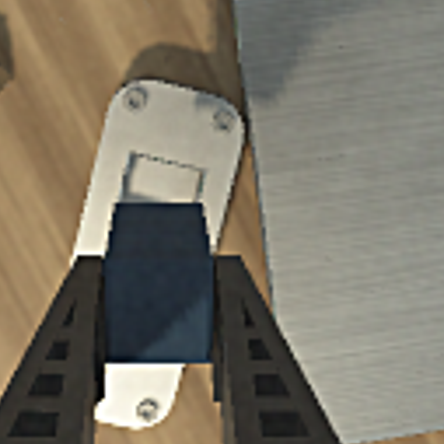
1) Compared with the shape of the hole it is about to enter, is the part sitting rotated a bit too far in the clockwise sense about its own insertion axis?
No
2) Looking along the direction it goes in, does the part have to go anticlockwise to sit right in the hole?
No
